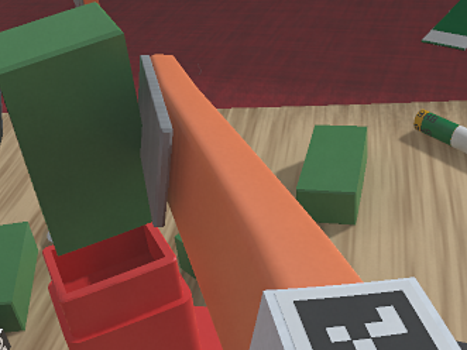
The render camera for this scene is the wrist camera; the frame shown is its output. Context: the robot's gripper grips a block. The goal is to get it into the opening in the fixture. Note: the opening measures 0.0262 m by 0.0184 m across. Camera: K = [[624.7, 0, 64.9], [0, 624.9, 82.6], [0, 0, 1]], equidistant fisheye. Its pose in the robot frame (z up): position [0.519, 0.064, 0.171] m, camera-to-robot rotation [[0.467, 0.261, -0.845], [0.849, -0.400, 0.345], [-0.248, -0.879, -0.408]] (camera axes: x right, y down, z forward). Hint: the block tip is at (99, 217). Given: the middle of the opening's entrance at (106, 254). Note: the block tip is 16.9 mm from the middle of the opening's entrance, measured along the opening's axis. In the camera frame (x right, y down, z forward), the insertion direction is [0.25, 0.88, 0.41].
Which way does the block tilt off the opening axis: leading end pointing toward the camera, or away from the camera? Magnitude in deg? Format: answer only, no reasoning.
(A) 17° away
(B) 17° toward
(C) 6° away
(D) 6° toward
C

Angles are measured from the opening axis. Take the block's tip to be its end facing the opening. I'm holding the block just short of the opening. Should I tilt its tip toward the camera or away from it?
Toward the camera.

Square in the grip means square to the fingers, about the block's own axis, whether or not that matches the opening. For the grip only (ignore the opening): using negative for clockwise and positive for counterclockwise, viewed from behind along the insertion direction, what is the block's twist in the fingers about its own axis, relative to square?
16°

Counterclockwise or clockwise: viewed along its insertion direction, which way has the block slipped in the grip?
It has slipped counterclockwise in the grip.

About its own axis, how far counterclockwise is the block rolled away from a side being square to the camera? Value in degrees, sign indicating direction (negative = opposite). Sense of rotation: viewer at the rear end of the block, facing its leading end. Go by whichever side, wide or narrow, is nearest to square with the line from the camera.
7

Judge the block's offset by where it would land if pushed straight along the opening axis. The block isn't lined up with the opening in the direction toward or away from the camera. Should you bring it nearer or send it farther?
Farther

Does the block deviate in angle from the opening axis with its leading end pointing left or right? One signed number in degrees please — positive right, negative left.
-1

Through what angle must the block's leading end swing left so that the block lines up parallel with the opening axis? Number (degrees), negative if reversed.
-1

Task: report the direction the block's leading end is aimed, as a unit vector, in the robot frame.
[-0.10, 0.03, -0.99]

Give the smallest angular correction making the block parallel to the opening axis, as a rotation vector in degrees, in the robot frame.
[-2, -6, 0]

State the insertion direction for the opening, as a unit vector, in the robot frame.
[0.00, 0.00, -1.00]
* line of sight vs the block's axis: 47°
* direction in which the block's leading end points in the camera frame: [0.22, 0.84, 0.50]
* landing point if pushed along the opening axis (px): (113, 268)
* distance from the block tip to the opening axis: 6.3 mm
